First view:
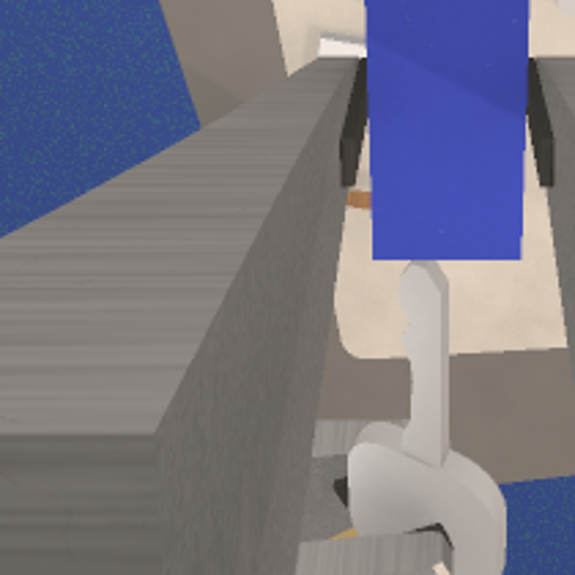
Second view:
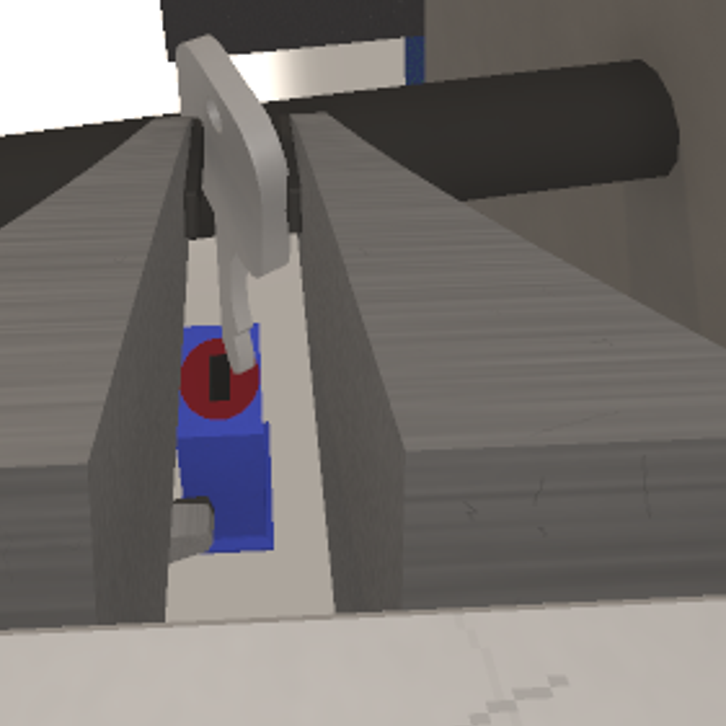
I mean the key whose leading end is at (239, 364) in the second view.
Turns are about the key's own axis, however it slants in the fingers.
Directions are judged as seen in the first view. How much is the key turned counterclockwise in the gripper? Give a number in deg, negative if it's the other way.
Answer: -25
